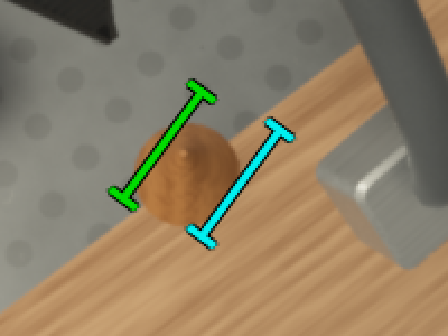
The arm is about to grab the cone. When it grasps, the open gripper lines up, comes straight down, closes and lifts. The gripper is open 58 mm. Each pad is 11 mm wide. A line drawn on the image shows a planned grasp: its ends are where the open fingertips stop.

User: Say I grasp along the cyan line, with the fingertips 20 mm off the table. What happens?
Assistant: The fingers miss it, and close on air.
